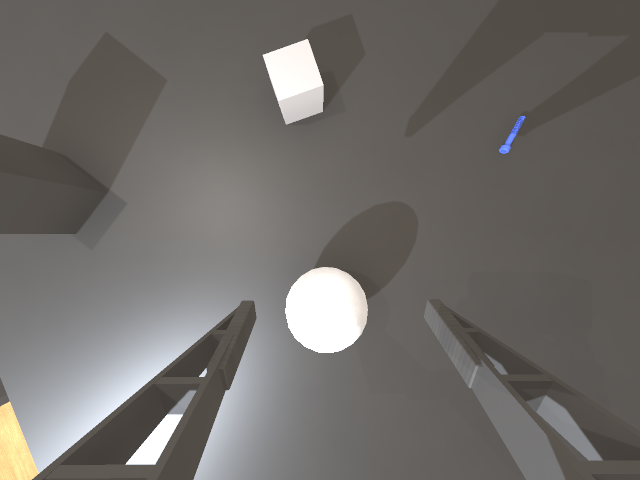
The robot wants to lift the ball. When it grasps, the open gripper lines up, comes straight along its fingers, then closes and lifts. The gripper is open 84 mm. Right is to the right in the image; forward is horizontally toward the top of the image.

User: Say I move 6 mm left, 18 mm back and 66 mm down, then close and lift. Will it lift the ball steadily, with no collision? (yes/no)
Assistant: yes

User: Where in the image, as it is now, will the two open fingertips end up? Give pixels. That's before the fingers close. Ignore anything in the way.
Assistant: (272, 303) and (377, 302)

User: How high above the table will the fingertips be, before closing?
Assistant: 40 mm

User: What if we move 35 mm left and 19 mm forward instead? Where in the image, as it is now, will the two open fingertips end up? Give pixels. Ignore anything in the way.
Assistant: (184, 271) and (354, 270)

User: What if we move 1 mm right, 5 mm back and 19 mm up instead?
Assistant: (245, 337) and (450, 335)
